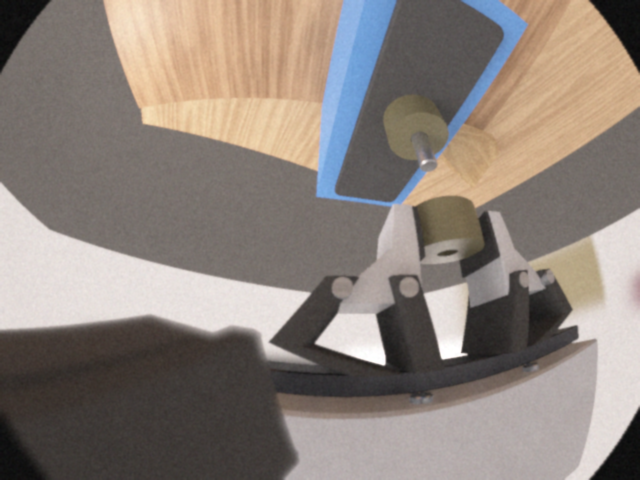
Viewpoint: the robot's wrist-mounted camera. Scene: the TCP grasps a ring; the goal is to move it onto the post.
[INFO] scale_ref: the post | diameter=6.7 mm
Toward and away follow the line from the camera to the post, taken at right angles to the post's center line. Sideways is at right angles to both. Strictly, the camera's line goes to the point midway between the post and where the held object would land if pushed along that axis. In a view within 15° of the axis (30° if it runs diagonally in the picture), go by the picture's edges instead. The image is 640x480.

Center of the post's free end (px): [429, 166]
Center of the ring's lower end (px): [440, 214]
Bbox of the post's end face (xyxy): [421, 161, 436, 172]
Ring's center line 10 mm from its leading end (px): [445, 242]
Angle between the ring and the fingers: 4 deg
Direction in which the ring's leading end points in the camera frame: [0.02, -0.93, 0.37]
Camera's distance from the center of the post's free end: 8.2 cm
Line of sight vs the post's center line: 51 deg
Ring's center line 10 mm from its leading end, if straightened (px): [446, 241]
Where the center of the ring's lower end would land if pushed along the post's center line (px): [430, 178]

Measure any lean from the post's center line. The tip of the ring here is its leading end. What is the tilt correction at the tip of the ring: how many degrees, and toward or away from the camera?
3° away from the camera

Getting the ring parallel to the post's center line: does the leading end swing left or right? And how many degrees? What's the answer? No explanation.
Left, 1 deg

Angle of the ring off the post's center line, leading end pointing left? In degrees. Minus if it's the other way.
-1

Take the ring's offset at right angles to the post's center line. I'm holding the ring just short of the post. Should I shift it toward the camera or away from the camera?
I should shift it toward the camera.

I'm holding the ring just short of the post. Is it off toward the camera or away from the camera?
It's off away from the camera.
